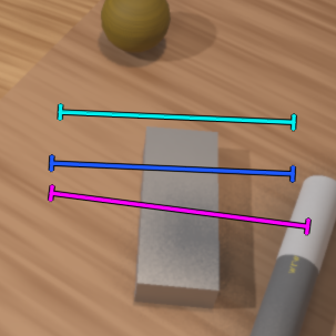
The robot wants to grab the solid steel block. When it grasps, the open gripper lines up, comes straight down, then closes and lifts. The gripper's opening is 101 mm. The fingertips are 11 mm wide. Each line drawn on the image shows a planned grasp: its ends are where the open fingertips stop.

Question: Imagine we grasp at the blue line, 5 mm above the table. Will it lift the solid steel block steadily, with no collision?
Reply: Yes
